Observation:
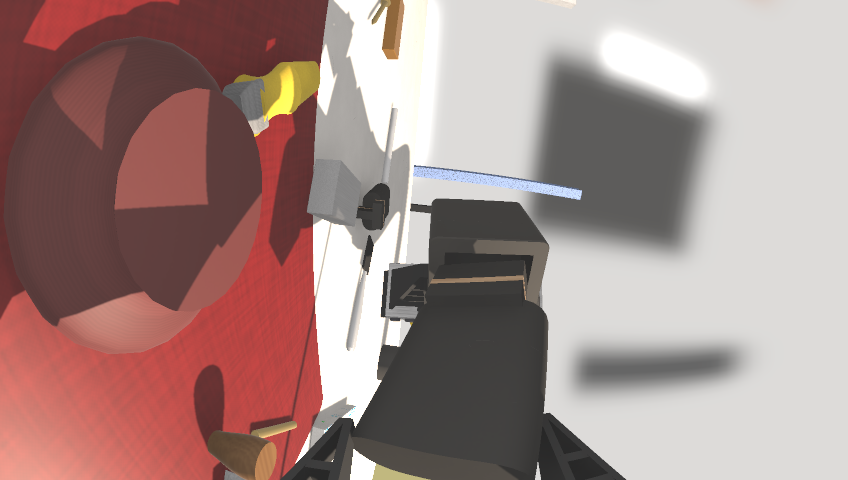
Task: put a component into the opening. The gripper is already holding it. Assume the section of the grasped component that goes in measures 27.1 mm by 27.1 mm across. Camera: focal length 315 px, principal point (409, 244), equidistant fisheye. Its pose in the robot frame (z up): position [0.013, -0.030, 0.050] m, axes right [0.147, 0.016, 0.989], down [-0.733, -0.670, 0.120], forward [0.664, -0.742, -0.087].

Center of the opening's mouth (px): (485, 291)
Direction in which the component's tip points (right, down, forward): [0.35, -0.52, 0.78]
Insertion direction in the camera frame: [0.09, -0.44, 0.90]
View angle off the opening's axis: 35 deg
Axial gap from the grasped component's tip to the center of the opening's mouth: 4.5 mm
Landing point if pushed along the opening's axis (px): (486, 287)
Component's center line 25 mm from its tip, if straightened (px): (499, 347)
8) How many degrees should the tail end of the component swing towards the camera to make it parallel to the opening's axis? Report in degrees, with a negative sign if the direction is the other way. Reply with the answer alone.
2
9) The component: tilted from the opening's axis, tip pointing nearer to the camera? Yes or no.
Yes
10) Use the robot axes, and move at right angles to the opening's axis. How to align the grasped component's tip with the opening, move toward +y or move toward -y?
-y
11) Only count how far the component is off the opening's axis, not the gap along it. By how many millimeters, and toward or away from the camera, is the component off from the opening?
1.8 mm toward the camera.
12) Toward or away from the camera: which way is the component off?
Toward the camera
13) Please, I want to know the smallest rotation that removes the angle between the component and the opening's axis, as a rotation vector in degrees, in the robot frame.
[5, 14, -8]
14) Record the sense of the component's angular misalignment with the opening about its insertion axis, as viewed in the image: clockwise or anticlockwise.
anticlockwise
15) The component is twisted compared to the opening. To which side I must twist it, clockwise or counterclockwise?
Clockwise
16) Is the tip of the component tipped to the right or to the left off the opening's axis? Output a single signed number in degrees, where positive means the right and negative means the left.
17
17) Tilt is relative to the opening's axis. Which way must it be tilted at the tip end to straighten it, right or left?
left
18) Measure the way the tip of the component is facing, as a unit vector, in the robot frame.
[0.95, -0.23, 0.22]
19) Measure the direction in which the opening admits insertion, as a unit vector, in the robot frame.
[0.93, -0.37, -0.05]
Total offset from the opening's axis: 2.0 mm
